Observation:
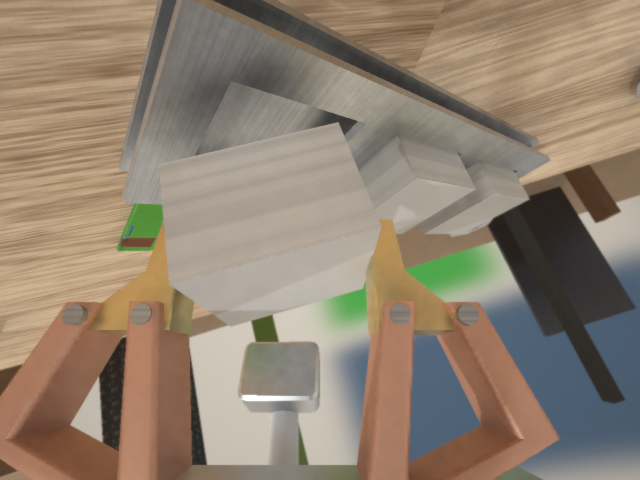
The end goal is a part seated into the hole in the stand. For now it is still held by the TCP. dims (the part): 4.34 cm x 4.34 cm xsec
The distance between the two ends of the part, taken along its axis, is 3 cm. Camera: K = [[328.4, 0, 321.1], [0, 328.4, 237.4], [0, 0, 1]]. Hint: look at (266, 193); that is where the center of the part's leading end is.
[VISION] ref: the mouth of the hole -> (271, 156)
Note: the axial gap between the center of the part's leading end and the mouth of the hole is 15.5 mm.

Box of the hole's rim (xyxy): [178, 81, 366, 198]
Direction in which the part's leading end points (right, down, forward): [-0.28, -0.86, 0.42]
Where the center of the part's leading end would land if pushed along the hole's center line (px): (255, 150)
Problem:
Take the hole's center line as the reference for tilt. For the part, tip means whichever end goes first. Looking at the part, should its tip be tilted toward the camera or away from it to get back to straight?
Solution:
toward
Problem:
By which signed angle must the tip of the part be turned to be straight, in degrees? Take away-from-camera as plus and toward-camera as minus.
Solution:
-5°
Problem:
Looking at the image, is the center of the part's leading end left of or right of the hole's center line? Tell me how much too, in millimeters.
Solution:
Left, 4 mm
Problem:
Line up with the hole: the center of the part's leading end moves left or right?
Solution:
Right
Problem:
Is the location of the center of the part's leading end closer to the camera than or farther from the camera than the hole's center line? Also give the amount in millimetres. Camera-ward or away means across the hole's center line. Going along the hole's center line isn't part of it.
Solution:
Closer, 5 mm
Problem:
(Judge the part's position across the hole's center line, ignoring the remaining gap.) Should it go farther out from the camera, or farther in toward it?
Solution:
Farther out from the camera, 5 mm.
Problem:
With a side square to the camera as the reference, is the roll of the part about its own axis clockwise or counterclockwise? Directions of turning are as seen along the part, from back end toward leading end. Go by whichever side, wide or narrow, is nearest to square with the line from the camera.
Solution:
Counterclockwise
